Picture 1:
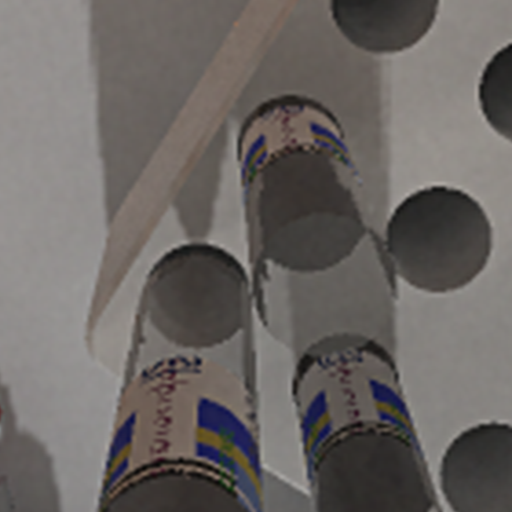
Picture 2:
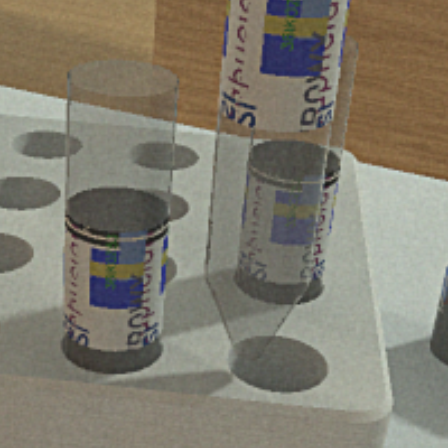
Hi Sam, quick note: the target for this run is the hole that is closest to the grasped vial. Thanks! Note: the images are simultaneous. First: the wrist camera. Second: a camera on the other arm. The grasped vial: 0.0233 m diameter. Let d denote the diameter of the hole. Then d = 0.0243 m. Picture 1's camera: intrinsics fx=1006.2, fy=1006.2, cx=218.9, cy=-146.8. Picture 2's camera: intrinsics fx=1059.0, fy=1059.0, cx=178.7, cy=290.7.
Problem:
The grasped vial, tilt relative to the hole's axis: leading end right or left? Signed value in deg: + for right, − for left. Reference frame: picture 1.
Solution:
1

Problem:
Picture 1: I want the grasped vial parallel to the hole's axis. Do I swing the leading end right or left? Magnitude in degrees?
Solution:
Left, 1°

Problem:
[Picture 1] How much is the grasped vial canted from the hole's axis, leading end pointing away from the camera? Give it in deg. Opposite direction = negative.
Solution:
1

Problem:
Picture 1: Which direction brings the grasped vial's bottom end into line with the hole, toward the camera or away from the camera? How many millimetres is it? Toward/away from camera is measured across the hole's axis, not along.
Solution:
Away, 8.6 mm

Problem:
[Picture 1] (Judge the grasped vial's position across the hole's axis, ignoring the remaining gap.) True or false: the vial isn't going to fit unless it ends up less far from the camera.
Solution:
False
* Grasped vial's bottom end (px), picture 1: (198, 267)
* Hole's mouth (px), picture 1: (198, 296)
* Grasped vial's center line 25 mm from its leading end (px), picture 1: (194, 322)
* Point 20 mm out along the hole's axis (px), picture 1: (196, 341)
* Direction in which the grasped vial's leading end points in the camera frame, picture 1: [0.01, -0.02, 1.00]
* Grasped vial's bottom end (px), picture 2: (247, 353)
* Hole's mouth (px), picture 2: (277, 362)
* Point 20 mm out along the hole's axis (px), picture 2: (287, 290)
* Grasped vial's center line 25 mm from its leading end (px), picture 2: (258, 260)
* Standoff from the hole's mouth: 4.5 mm
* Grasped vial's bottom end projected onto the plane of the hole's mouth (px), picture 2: (245, 369)
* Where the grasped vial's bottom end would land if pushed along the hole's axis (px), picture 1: (199, 258)

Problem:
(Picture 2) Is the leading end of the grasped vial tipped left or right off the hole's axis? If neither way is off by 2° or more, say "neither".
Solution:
neither

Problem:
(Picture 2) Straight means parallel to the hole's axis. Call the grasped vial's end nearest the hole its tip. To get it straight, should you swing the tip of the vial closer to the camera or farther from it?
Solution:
closer

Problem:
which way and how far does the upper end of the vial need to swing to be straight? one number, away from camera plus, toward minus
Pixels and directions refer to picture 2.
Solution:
+2°
